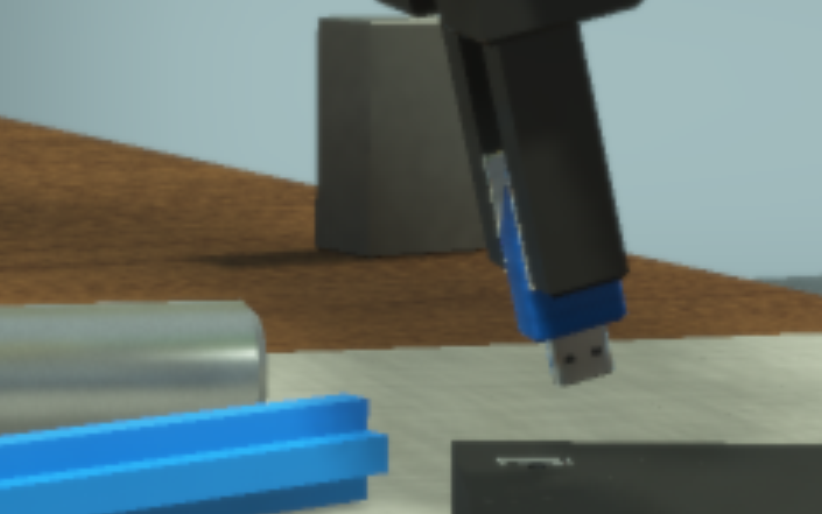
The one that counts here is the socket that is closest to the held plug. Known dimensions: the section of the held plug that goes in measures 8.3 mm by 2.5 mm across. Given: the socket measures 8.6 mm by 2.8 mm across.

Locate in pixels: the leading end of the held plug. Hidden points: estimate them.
(584, 378)
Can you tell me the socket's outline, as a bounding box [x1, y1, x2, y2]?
[500, 459, 567, 463]
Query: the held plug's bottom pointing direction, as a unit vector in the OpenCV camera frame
[0.20, 0.97, 0.11]
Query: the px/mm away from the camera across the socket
1.4
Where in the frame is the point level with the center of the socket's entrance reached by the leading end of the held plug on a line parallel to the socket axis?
(583, 464)
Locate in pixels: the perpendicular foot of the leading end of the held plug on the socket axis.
(535, 375)
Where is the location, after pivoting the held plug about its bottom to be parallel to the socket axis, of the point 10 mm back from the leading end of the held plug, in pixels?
(585, 299)
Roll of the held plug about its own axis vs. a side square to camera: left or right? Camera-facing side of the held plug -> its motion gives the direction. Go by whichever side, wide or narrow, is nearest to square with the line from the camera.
right
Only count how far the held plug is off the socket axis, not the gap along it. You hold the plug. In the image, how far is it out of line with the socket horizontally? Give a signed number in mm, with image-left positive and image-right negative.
-6 mm
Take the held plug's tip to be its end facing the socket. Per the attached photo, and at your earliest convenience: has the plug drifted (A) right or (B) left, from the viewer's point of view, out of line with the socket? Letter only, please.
A
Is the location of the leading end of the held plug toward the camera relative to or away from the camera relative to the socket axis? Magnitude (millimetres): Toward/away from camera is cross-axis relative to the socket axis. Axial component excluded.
Can't tell exactly from this view: somewhere between 4 mm toward and 6 mm away. A closer look or another angle would help.
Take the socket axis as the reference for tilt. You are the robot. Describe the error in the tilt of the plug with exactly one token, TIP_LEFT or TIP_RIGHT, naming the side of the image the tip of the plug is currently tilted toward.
TIP_RIGHT
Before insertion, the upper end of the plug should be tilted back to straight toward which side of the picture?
Right
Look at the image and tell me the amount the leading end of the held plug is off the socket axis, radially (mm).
6 mm
